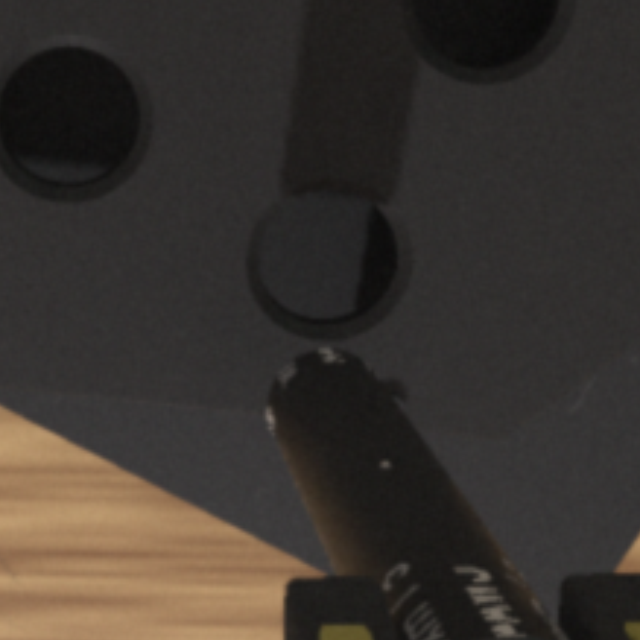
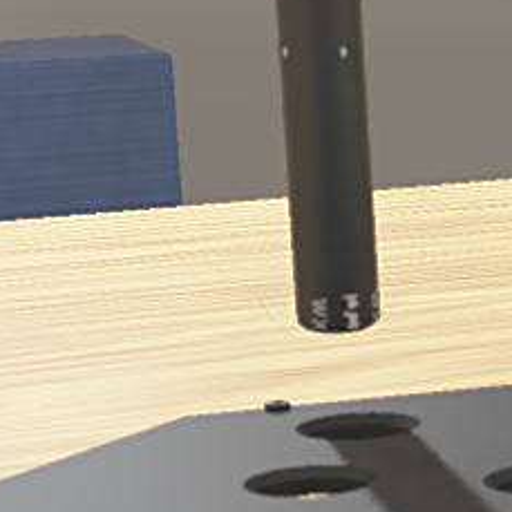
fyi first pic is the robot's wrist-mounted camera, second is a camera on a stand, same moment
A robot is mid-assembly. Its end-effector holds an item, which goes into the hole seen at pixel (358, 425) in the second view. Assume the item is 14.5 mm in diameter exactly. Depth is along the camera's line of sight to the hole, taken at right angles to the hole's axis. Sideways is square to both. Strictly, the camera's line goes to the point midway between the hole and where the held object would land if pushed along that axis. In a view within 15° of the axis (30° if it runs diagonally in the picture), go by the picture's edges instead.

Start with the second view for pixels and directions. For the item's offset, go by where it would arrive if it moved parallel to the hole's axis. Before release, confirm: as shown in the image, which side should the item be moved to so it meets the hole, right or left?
Right
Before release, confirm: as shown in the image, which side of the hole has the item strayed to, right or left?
Left
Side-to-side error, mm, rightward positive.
-2.3 mm
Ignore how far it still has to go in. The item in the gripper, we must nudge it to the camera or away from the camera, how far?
To the camera, 14.0 mm.
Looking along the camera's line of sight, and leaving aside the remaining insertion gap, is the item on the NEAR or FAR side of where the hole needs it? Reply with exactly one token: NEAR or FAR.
FAR
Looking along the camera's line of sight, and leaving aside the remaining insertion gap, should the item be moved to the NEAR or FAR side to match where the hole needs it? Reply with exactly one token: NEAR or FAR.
NEAR
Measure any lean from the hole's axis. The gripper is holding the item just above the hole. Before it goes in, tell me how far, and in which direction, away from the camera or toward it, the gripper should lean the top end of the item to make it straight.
4 degrees, away from the camera
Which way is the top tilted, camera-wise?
Toward the camera.
